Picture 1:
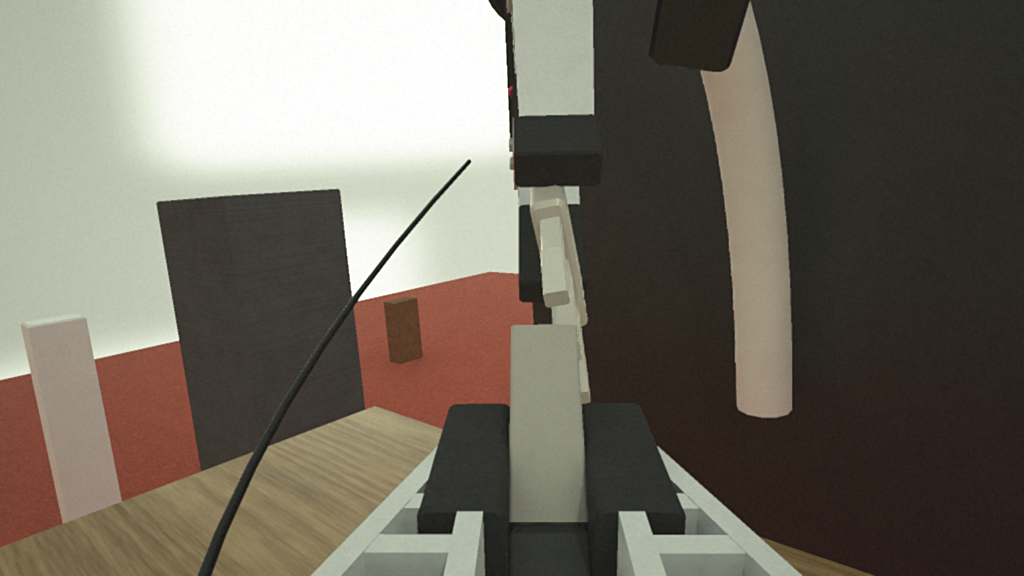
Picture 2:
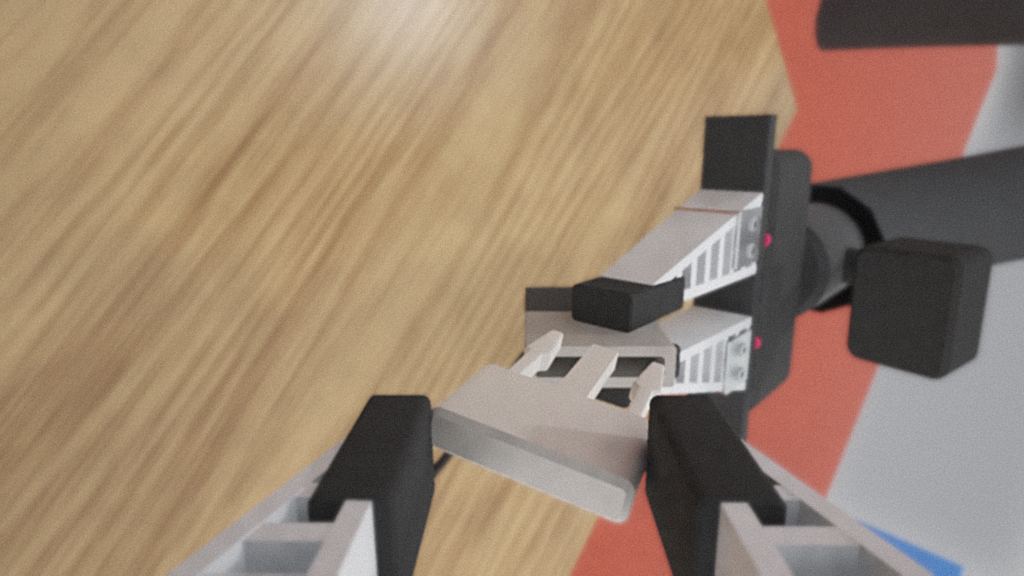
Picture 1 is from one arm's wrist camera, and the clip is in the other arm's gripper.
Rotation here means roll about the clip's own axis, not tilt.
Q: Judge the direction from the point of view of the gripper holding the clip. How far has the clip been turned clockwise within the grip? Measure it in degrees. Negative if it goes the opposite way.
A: 11
